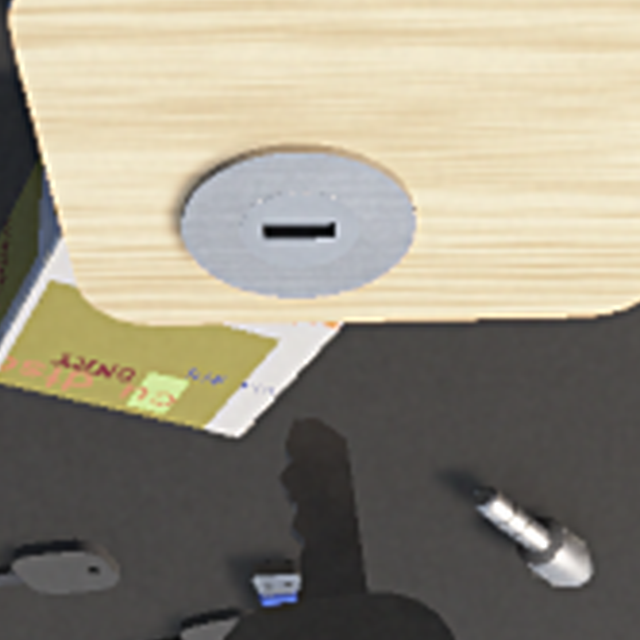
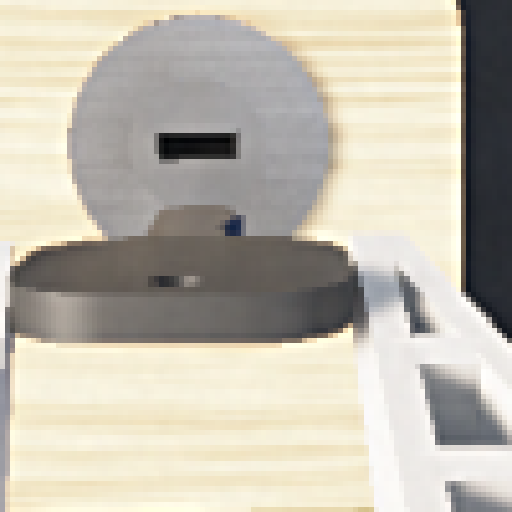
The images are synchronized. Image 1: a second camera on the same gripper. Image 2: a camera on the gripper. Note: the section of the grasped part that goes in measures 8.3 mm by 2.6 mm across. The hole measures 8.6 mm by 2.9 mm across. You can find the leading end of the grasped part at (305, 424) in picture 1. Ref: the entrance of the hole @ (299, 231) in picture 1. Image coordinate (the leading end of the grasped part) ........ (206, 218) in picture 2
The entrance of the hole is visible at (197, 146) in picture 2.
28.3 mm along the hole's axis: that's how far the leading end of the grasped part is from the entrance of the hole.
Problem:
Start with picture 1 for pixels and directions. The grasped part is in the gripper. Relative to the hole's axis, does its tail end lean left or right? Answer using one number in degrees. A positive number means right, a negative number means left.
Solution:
5
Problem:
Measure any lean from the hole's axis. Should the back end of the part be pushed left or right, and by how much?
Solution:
Left, 5°
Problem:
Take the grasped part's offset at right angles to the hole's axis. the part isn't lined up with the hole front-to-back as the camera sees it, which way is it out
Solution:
forward, toward the camera
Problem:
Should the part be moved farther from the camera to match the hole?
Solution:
Yes
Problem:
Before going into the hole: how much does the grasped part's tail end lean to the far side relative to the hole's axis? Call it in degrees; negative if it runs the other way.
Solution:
1
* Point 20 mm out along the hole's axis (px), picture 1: (302, 375)
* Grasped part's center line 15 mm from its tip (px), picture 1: (321, 548)
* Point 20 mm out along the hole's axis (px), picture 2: (204, 171)
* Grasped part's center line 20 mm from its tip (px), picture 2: (194, 255)
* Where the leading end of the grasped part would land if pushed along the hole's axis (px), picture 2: (196, 176)
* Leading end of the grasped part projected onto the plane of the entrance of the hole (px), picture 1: (300, 213)
